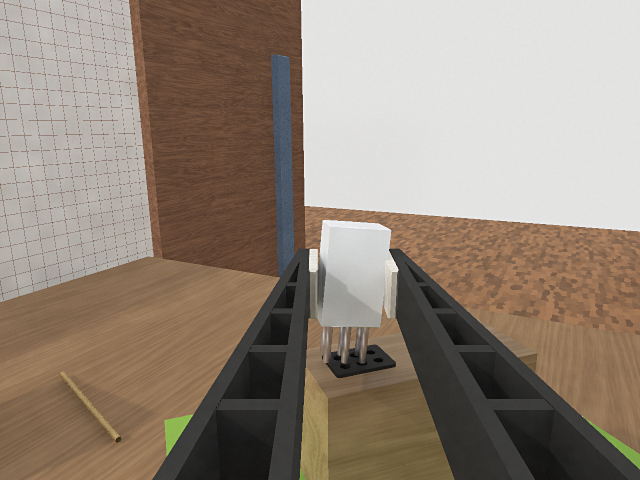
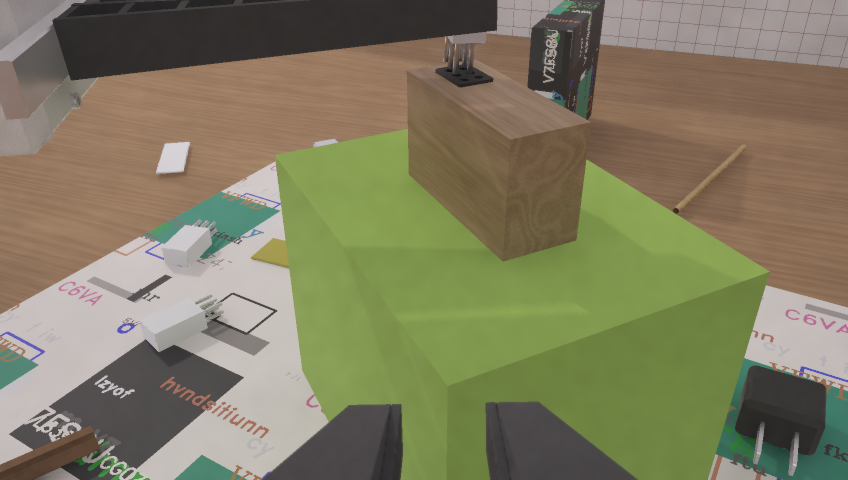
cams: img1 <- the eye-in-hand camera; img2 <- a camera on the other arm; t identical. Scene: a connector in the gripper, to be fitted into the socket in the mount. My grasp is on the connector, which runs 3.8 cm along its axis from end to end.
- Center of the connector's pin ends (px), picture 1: (342, 357)
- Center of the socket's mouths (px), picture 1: (358, 358)
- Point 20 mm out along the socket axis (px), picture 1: (358, 292)
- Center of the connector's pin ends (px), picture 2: (457, 66)
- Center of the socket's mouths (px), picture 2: (463, 73)
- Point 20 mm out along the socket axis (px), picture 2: (465, 12)
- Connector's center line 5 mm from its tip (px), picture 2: (459, 52)
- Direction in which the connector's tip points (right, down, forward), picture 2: [-0.07, 0.80, 0.60]
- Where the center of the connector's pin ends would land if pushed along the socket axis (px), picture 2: (457, 69)
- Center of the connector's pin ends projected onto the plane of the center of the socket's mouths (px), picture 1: (342, 361)
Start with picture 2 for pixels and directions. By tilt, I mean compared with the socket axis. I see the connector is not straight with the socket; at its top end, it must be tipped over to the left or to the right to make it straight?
It must be tipped to the left.
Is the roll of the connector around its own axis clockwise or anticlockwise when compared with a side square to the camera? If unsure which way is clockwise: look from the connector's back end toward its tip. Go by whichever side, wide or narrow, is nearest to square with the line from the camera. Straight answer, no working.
Anticlockwise
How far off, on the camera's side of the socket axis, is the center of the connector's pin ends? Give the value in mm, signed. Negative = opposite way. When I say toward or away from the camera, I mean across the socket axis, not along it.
-4.3
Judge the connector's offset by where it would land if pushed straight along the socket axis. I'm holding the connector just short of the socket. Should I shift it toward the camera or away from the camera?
I should shift it toward the camera.
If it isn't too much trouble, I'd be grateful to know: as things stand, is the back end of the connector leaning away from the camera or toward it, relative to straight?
Toward
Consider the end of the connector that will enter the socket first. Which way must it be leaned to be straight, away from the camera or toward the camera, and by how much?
Toward the camera, 5°
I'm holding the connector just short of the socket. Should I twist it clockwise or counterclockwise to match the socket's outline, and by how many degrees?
Counterclockwise, 10 degrees.
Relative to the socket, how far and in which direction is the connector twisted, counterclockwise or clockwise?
It's twisted 10° clockwise.
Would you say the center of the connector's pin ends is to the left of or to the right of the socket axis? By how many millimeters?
2.1 mm left
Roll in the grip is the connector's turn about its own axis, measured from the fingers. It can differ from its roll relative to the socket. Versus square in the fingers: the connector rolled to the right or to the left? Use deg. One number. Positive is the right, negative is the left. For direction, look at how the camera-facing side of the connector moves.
10
